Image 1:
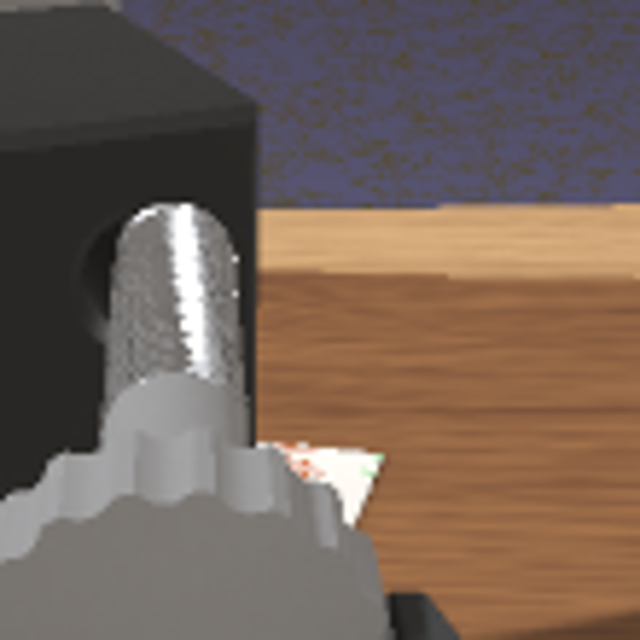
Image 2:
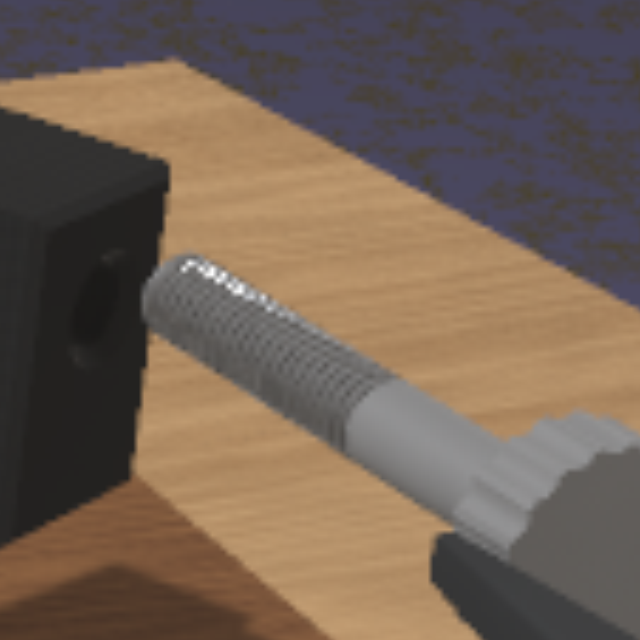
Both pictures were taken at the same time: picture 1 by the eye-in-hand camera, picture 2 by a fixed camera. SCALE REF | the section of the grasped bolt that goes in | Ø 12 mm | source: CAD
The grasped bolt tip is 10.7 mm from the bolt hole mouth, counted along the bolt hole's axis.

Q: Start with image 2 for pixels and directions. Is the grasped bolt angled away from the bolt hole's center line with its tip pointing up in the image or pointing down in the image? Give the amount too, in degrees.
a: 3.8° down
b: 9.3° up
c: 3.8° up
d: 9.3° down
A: b
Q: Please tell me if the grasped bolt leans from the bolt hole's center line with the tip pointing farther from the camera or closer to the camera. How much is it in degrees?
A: 19.8° farther
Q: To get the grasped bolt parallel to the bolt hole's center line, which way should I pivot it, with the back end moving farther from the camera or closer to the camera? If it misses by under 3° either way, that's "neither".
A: Farther
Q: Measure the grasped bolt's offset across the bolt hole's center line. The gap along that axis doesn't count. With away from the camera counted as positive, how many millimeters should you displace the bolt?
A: 3.3 mm
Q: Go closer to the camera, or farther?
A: Farther.
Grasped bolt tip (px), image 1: [174, 256]
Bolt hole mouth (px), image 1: [143, 276]
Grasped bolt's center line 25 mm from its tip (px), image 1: [174, 356]
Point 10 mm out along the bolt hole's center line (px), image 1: [179, 309]
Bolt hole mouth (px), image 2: [105, 310]
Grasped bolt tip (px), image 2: [177, 293]
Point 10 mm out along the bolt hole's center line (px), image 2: [171, 333]
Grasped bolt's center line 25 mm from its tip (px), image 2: [299, 370]
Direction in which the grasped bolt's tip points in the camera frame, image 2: [-0.41, -0.34, 0.85]
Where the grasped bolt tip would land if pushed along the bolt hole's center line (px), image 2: [107, 269]
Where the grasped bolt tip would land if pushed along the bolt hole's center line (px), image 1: [136, 223]
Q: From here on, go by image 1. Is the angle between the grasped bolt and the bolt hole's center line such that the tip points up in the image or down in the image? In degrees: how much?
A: 0.2° up
